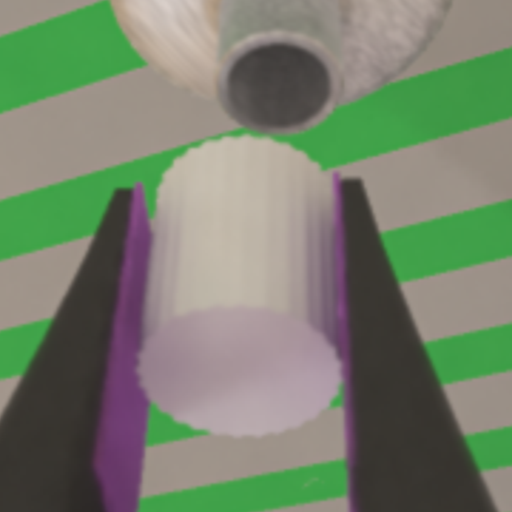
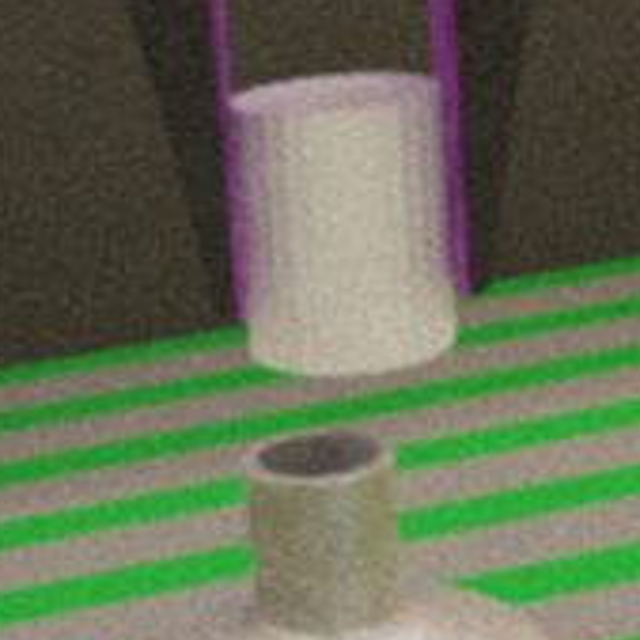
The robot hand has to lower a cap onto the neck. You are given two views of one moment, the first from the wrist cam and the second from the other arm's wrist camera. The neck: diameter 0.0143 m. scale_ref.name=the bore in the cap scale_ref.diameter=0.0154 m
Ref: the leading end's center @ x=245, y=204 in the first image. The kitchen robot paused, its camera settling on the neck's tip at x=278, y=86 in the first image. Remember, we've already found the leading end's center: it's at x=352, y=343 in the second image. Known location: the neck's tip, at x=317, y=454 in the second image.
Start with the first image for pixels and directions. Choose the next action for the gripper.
Shift the cap 3.4 mm to the right and 11.1 mm toward the viewer. Then guide it straight on.
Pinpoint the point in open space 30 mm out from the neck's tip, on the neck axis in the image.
x=277, y=282
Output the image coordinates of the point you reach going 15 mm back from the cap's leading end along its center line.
x=241, y=302
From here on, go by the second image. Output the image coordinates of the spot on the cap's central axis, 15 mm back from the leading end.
x=341, y=192
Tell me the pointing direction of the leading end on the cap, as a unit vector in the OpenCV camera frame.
[0.10, 0.92, 0.37]
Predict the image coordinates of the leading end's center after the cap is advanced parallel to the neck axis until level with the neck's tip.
x=357, y=413
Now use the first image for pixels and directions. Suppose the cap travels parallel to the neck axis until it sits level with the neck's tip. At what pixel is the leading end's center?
x=246, y=162
